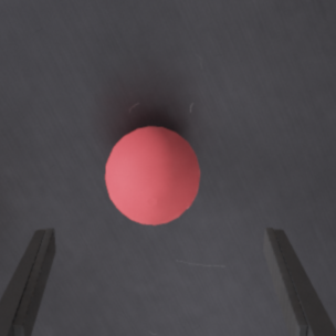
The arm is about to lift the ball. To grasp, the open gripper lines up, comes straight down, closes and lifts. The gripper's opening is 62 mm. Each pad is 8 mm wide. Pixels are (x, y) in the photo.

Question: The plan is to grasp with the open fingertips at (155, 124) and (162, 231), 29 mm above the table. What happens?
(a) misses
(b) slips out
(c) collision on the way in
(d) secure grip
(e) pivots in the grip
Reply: d
